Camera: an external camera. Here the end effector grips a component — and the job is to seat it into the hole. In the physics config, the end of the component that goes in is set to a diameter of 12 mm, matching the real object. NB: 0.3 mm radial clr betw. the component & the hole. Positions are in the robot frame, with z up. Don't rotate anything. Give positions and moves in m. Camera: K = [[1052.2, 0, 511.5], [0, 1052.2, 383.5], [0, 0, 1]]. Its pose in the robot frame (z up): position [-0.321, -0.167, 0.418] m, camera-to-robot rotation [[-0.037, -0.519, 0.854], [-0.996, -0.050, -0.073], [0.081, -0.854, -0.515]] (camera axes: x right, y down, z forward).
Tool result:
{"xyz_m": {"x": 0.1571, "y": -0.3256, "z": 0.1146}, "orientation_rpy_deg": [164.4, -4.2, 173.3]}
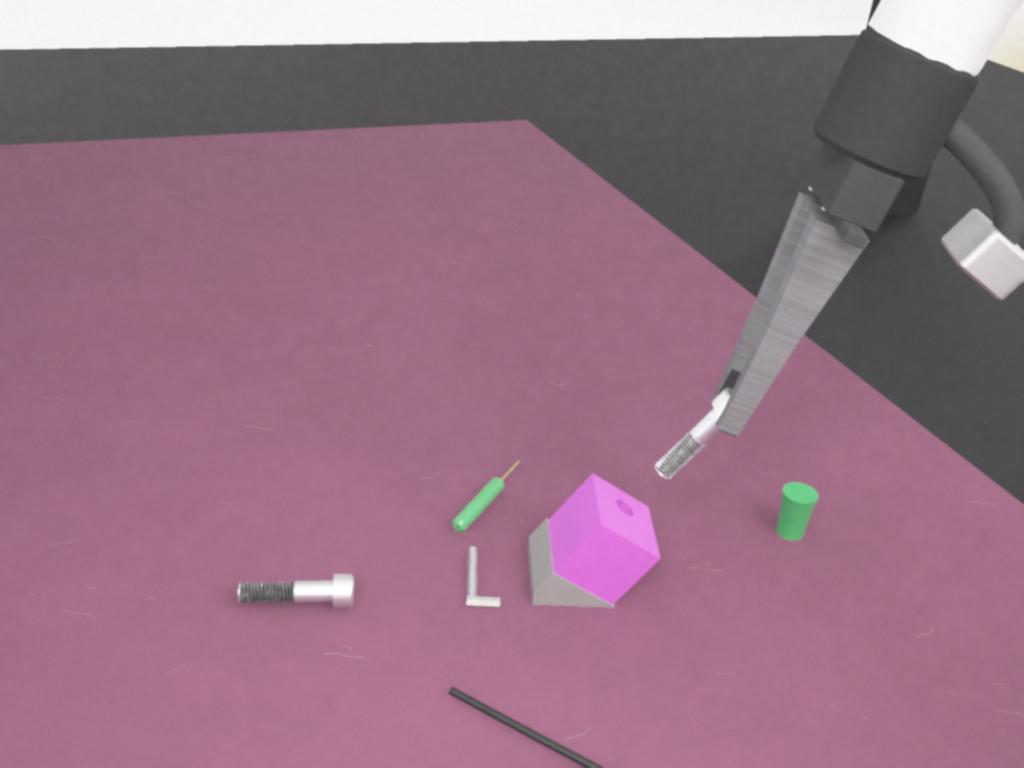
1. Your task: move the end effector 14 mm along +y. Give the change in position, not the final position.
{"x": 0.0000, "y": 0.0140, "z": 0.0000}
